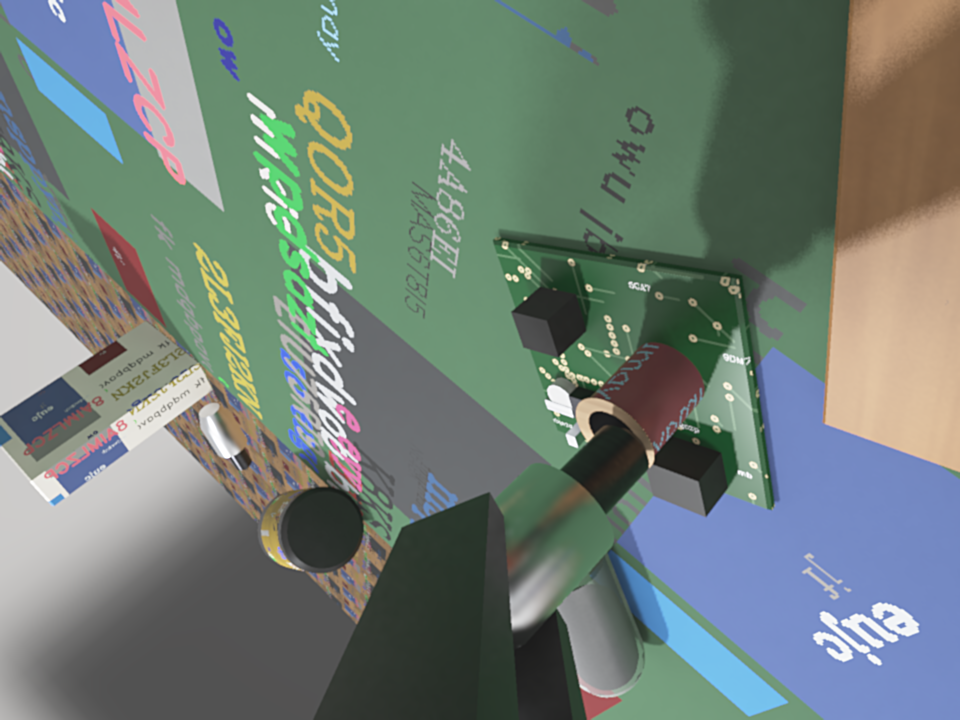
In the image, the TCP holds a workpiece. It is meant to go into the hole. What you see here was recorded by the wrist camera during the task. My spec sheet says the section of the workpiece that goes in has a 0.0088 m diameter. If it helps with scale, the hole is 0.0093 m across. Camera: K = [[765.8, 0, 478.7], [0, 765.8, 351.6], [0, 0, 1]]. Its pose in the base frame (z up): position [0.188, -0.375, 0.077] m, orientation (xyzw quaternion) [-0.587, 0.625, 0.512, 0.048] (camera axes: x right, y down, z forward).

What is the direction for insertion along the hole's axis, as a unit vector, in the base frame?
[0.00, 0.00, -1.00]
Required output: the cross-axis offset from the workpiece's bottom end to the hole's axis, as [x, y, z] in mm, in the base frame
[-1.2, 4.2, 0.0]
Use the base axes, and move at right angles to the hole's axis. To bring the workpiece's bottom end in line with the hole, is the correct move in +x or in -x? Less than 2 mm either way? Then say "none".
none
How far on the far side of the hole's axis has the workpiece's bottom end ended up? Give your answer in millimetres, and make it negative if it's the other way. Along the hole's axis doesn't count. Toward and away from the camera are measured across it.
-3.5
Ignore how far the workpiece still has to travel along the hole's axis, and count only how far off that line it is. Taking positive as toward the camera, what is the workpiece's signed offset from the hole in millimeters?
+3.5 mm
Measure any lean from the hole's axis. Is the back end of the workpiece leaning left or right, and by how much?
Left, 2°
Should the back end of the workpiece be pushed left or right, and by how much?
Right, 2°
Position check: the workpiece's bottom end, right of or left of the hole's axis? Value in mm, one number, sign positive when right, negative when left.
+2.5
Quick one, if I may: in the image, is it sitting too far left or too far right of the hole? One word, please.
right
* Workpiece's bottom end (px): (629, 444)
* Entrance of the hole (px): (613, 435)
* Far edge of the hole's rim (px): (603, 446)
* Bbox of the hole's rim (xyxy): [588, 410, 640, 459]
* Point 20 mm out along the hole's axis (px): (529, 527)
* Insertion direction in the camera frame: [0.66, -0.58, 0.47]
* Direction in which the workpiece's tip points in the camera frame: [0.68, -0.56, 0.47]
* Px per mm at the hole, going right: 6.8
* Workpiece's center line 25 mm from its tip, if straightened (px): (518, 568)
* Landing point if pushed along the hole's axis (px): (635, 437)
